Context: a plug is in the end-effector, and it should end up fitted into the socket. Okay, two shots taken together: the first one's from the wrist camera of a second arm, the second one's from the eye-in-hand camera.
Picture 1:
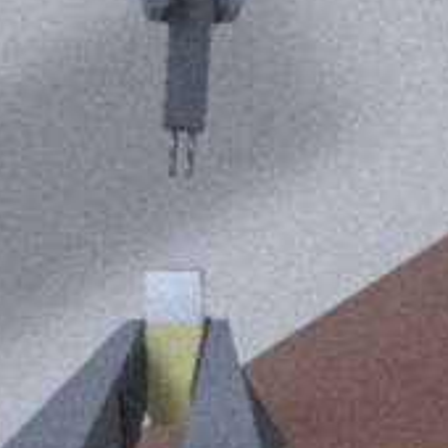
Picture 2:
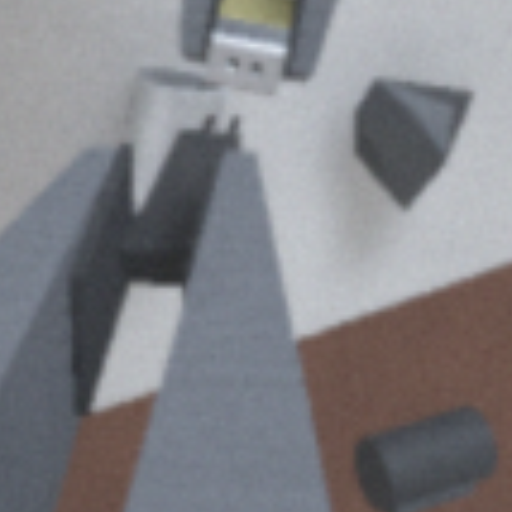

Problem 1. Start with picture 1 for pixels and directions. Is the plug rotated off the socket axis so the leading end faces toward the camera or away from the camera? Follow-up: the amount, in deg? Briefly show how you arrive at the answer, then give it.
Leading end at [180, 177]
20 mm back along its center line: [189, 41]
If it were straight, that would be at [178, 38]
The difference has a component of 1.5 px away from the camera
At about 1.3 px/mm, that's 1.5 / 1.3 = 1.2 mm
Its rear end leans asin(1.2 / 20) = 3° that way, so its leading end points toward the camera
Answer: Toward, 3 degrees
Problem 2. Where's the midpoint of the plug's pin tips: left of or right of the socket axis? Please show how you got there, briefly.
Leading end at [180, 177], socket at [175, 267]
Gap along the axis ≈ 13.3 mm
Pushed straight in, it lands at [181, 266]
Its miss has a component of 6.4 px right
Scale that way ≈ 6.71 px/mm
Offset = 6.4 / 6.71 = 1.0 mm
Answer: Right
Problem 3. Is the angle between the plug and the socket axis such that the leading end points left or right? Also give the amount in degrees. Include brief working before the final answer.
Leading end at [180, 177]
20 mm back along its center line: [189, 41]
If it were straight, that would be at [178, 38]
The difference has a component of 10.5 px right
At about 6.85 px/mm, that's 10.5 / 6.85 = 1.5 mm
Its rear end leans asin(1.5 / 20) = 4° that way, so its leading end points left
Answer: Left, 4 degrees
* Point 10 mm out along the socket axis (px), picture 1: [174, 199]
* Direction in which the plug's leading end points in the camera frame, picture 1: [-0.07, 1.00, 0.06]
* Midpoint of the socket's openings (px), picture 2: [244, 66]
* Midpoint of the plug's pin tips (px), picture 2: [223, 118]
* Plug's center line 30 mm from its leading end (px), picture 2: [163, 258]
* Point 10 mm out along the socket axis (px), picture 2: [236, 97]
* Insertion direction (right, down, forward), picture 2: [0.01, -0.34, 0.94]
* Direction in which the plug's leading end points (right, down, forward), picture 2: [0.09, -0.38, 0.92]
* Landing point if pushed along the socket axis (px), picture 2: [234, 77]
